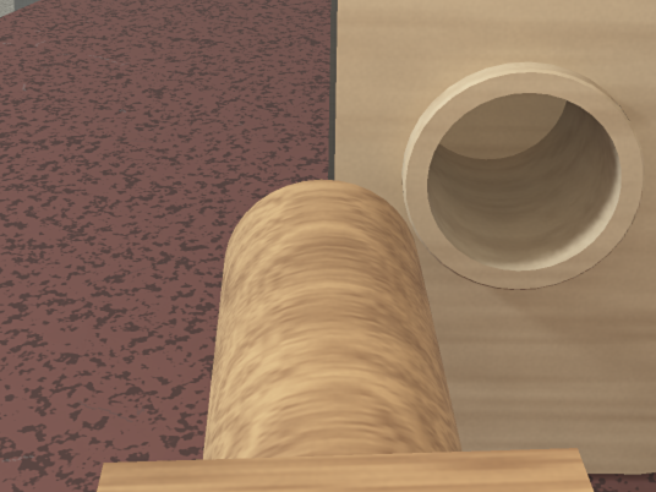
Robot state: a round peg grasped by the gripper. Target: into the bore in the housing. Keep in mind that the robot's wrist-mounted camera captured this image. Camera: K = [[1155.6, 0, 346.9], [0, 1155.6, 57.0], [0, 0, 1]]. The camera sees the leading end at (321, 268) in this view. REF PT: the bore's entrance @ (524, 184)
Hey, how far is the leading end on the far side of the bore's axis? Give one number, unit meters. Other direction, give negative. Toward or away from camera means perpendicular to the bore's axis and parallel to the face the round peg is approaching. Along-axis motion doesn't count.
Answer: 0.0058
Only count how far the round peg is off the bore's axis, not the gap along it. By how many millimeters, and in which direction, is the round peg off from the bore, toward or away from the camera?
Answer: 5.8 mm away from the camera
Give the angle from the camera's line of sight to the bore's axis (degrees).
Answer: 26
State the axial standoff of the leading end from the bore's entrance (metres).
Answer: 0.0073
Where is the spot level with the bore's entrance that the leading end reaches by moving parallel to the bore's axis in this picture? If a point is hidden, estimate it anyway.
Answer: (322, 245)
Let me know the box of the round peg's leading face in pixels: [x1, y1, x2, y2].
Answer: [224, 180, 417, 352]
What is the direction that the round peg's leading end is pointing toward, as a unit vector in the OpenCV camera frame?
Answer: [-0.05, -0.31, 0.95]
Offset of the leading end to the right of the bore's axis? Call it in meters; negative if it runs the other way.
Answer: -0.0319
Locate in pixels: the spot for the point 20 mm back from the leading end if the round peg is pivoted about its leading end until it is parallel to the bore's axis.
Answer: (318, 342)
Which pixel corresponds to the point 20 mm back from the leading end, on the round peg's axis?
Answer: (325, 341)
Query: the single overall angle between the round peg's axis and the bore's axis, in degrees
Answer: 3
